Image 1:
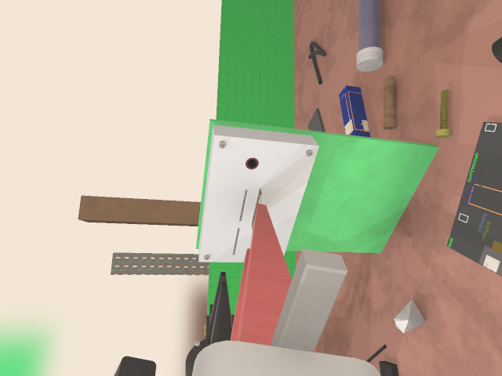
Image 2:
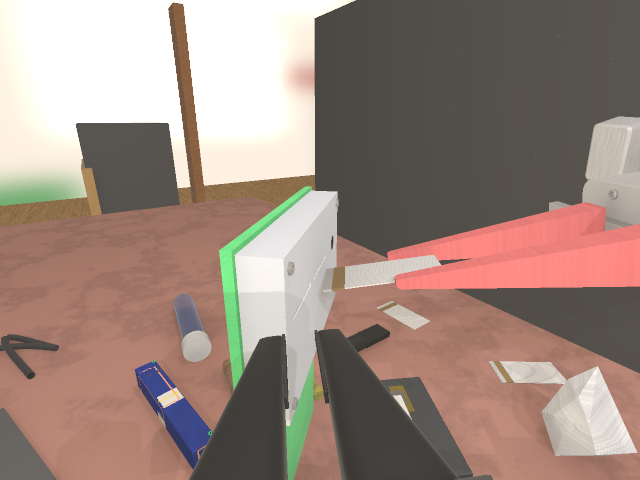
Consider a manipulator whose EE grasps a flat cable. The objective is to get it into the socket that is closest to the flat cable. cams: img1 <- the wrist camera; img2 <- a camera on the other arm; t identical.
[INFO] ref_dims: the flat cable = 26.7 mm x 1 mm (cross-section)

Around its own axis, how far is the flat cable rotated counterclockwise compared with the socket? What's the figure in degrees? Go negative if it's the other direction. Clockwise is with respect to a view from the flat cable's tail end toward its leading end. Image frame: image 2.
-2
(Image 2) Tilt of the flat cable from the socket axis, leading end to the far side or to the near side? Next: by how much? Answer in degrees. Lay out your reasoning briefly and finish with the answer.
If it were straight, the flat cable would be seen about 80° from end-on
It's seen about 83° from end-on
Its tail end leans 83 - 80 = 3° to the far side, so its leading end points to the near side
Final answer: near side, 3°
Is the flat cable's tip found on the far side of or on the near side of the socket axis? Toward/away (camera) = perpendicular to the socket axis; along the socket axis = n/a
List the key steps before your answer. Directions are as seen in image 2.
Image 2: leading end at [325, 279], socket at [320, 265]
Image 1: leading end at [256, 205], socket at [243, 206]
Let g be the gap along the axis, d the offset away from image 2's camera, and s the offset downward in image 2
s ≈ 6.5 mm
In image 2 it looks 3.0 mm out along the axis: 0.98 g + 0.19 d = 3.0
In image 1 it looks 8.8 mm across the axis (right is positive): 0.7 d + 0.72 s = 8.8
Solving: g = 1.9 mm, d = 5.9 mm
Final answer: far side
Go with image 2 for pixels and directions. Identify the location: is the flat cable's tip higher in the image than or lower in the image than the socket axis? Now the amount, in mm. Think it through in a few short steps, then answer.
Leading end at [325, 279], socket at [320, 265]
Gap along the axis ≈ 1.9 mm
Pushed straight in, it lands at [321, 279]
Its miss has a component of 13.4 px toward the bottom of the picture
Scale that way ≈ 2.05 px/mm
Offset = 13.4 / 2.05 = 6.5 mm
Final answer: lower, 6.5 mm
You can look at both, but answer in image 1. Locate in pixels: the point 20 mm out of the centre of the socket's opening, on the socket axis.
[247, 224]
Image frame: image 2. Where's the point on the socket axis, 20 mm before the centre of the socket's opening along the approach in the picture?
[361, 269]
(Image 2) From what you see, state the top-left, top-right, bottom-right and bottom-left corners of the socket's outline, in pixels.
[325, 254], [325, 256], [314, 279], [314, 276]
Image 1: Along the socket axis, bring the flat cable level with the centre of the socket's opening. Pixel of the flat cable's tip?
[255, 203]
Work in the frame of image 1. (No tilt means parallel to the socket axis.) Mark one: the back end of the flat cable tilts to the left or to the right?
left
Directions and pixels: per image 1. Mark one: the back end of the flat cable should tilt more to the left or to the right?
right
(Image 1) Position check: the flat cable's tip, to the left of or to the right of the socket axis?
right
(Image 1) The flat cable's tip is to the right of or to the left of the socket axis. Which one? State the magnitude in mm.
right, 8.8 mm
